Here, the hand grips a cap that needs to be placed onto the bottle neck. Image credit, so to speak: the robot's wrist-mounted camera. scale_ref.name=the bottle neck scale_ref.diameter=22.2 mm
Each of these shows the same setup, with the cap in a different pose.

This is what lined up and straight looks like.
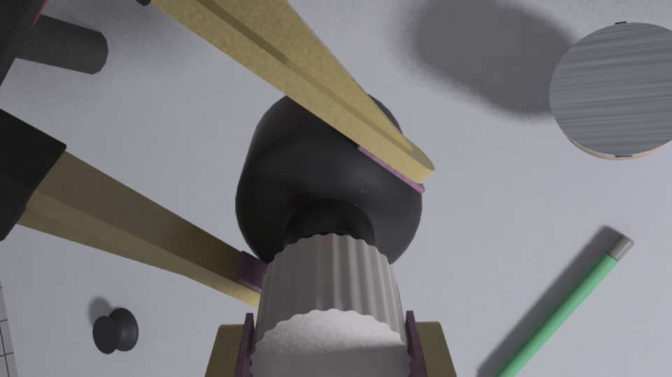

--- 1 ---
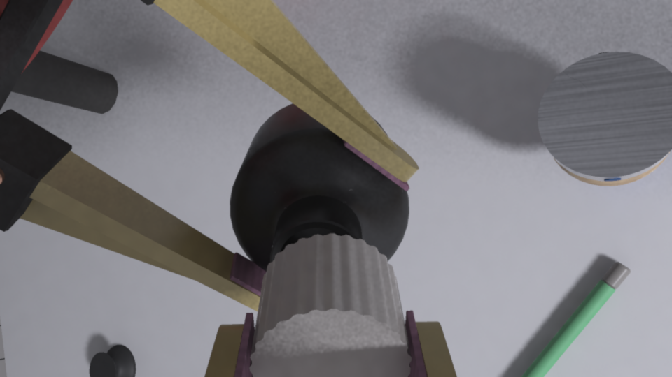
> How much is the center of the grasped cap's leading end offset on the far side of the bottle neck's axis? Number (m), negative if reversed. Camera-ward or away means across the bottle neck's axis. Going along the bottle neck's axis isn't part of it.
-0.0001
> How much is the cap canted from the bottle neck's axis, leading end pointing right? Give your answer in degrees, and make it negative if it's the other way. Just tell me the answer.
-1
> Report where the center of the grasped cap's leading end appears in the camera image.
(329, 289)

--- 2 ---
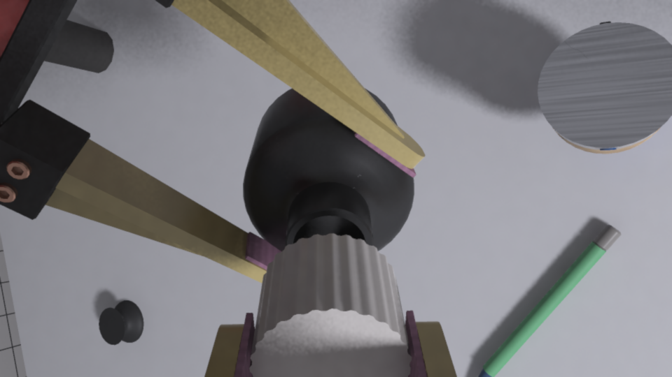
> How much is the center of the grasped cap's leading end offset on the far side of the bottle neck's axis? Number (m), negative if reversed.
-0.0026
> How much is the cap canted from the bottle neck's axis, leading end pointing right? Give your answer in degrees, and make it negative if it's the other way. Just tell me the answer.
0
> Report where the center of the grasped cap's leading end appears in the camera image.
(329, 289)

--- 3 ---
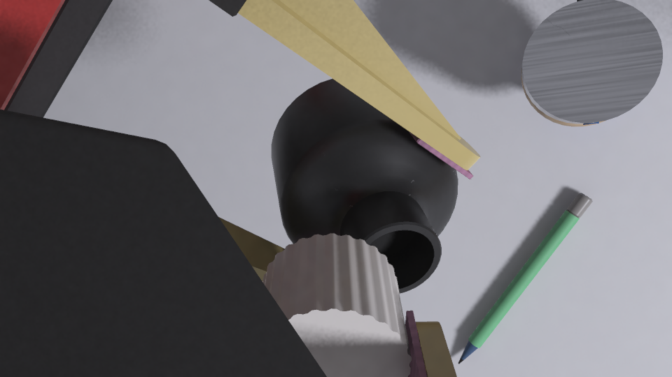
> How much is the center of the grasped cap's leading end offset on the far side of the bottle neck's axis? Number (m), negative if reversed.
-0.0064
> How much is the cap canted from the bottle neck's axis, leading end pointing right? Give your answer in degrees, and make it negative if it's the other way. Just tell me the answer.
8
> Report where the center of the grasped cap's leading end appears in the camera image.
(329, 289)

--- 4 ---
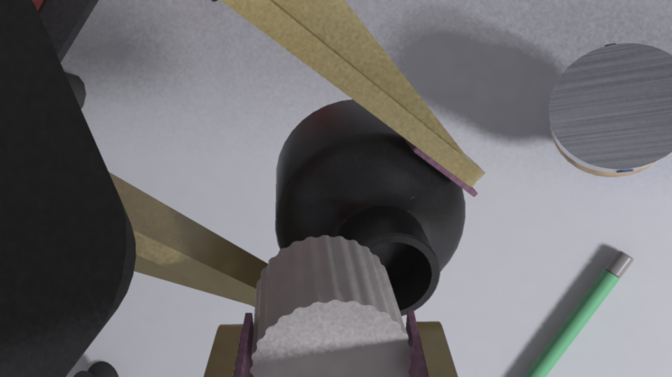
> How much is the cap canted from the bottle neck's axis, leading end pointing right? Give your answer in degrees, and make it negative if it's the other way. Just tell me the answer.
0
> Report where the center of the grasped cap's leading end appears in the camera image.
(323, 293)
